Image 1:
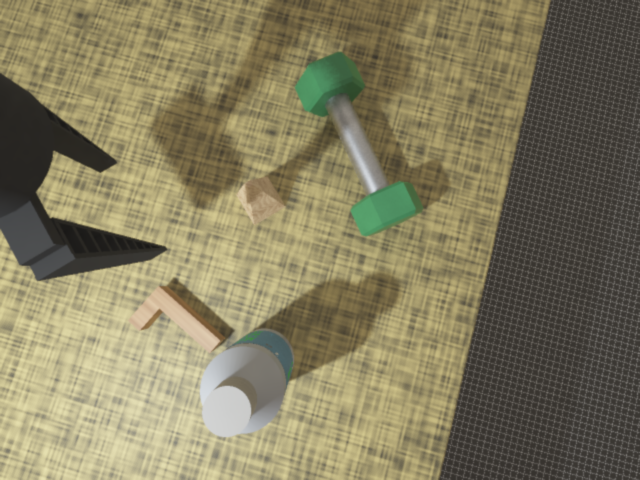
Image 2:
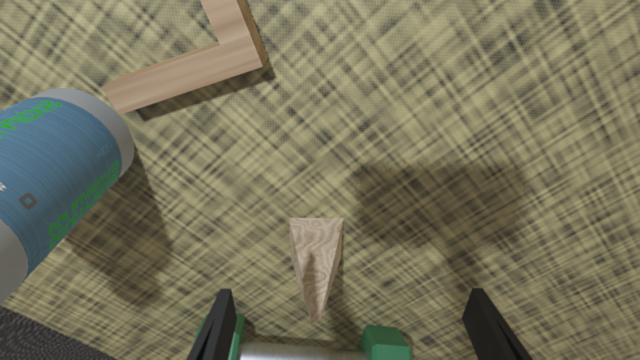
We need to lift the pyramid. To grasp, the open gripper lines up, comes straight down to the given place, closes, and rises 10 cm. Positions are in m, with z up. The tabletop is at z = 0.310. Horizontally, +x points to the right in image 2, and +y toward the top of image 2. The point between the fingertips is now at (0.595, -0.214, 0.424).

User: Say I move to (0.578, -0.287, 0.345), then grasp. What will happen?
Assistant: It's held firmly, and lifts cleanly.
